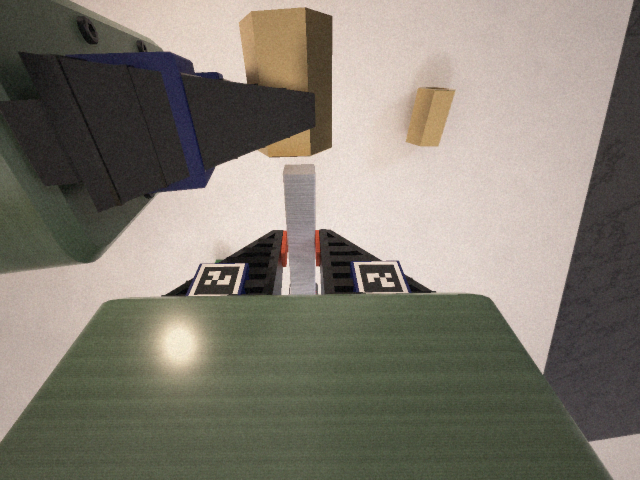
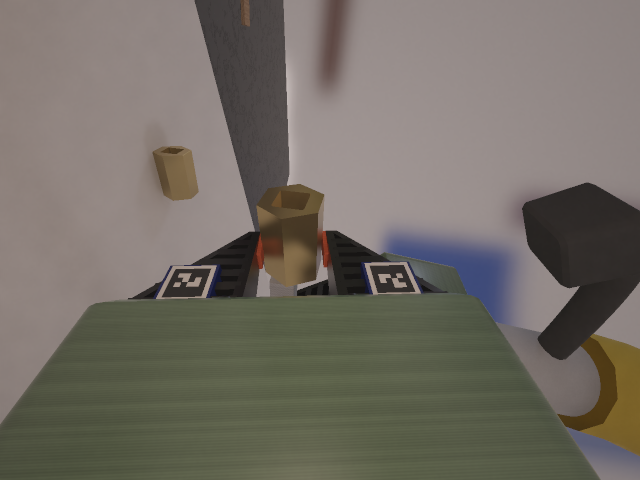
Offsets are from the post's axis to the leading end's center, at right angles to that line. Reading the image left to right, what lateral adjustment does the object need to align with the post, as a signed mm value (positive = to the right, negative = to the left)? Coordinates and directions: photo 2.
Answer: -4.9 mm

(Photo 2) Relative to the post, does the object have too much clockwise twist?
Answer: Yes.

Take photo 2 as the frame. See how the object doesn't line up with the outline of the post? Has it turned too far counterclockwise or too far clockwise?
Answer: clockwise

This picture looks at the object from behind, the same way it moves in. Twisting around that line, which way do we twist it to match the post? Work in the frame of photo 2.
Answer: Counterclockwise.

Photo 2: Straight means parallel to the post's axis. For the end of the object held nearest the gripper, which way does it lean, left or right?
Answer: left

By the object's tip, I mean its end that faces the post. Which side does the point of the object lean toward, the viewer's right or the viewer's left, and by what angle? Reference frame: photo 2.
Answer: The viewer's right, 3.1°

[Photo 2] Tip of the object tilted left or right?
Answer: Right

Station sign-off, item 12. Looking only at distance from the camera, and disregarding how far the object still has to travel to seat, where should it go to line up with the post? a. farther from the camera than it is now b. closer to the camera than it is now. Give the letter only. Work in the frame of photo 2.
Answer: a

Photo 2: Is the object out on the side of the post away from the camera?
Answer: No

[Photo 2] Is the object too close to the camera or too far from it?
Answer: Too close
